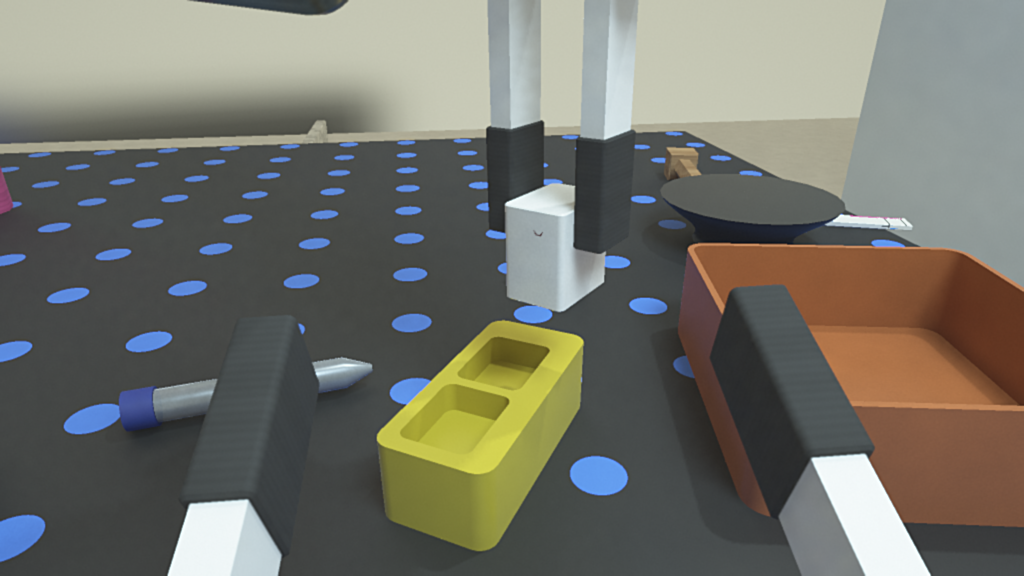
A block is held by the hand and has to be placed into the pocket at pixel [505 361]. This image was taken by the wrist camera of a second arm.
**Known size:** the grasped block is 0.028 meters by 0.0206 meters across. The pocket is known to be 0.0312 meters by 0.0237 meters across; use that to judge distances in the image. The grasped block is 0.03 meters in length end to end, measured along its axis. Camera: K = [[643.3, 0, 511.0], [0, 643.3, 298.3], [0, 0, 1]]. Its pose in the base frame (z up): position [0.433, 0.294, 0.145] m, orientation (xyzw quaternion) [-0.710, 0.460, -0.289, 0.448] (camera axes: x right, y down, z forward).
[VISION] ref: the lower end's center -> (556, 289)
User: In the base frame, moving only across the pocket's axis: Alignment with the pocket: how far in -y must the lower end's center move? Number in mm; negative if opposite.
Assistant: -18.1
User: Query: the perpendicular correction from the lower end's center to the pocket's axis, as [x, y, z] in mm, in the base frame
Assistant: [-0.1, 18.1, 0.0]
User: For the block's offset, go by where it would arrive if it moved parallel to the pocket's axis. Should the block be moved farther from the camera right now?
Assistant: Yes
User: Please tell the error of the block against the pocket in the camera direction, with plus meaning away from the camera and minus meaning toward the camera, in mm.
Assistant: -6.8 mm
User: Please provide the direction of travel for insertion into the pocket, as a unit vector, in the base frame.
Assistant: [0.00, 0.00, -1.00]
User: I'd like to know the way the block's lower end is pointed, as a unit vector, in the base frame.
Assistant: [0.00, -0.02, -1.00]
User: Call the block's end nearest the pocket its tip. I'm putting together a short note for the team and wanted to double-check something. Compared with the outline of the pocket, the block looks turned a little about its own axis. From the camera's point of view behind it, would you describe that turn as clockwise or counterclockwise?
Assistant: Clockwise
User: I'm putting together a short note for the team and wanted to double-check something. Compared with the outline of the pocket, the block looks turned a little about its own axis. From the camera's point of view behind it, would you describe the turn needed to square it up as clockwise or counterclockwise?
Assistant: Counterclockwise
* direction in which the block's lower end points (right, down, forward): [0.02, 0.90, 0.43]
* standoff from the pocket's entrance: 31.1 mm
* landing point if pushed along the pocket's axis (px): (553, 372)
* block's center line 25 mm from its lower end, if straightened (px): (558, 213)
